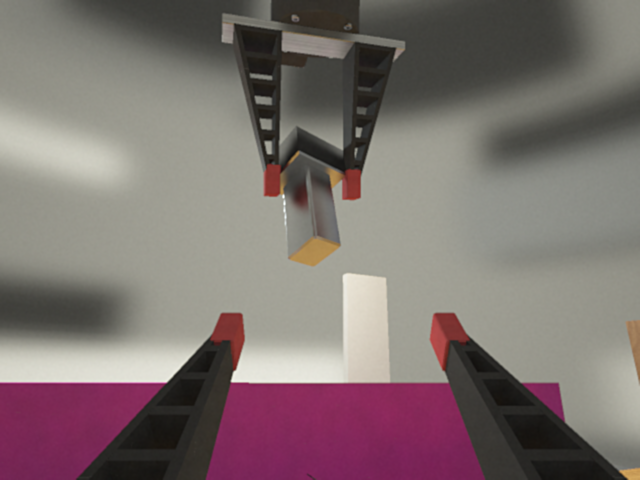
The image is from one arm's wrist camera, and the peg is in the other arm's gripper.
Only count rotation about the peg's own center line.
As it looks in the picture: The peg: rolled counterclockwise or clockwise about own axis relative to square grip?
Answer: clockwise
